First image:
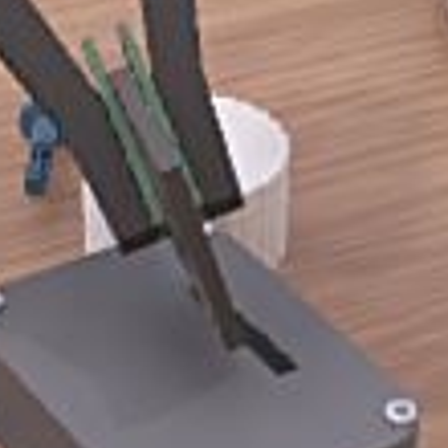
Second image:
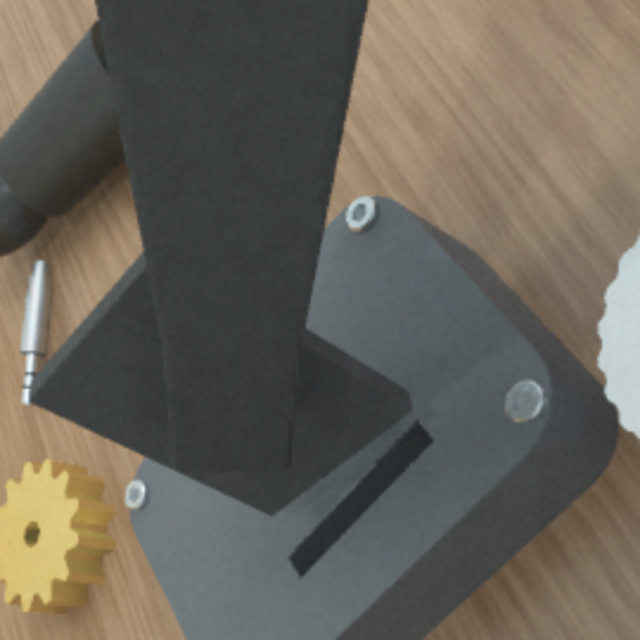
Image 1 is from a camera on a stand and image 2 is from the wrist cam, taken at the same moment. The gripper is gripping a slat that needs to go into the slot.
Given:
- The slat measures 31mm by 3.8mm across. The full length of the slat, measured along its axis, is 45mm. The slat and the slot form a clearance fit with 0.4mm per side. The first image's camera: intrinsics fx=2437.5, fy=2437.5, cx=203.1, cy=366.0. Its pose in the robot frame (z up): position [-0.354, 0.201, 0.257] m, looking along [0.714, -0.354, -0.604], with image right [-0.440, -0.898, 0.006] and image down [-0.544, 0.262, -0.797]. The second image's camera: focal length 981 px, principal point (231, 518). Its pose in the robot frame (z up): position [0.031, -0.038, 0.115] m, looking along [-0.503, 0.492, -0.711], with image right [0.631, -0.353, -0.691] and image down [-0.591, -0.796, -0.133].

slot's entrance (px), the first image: (241, 327)
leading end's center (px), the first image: (210, 296)
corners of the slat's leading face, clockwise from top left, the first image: (175, 250), (193, 241), (247, 344), (228, 353)
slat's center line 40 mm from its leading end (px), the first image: (150, 137)
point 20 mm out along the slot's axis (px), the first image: (243, 237)
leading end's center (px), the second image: (337, 458)
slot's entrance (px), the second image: (356, 502)
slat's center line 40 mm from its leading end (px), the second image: (118, 340)
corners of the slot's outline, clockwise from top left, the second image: (416, 420), (432, 440), (299, 578), (287, 557)
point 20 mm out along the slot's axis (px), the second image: (272, 481)
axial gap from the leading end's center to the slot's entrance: 5.9 mm
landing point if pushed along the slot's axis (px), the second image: (360, 464)
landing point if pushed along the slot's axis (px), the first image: (210, 322)
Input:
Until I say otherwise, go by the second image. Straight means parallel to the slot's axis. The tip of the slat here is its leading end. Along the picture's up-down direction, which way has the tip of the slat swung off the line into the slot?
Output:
Downward
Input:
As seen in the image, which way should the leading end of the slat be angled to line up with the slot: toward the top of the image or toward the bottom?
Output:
top
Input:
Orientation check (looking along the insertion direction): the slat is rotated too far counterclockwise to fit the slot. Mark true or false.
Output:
False
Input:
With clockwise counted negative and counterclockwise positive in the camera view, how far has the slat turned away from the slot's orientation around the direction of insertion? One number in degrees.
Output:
-14°
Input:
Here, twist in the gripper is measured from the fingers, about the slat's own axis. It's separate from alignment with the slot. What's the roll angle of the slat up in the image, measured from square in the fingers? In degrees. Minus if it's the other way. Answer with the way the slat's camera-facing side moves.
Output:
3
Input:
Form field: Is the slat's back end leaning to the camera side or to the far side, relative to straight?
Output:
The back end leans 15° to the far side.
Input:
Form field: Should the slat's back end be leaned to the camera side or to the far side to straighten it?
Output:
The back end should be leaned 15° to the camera side.
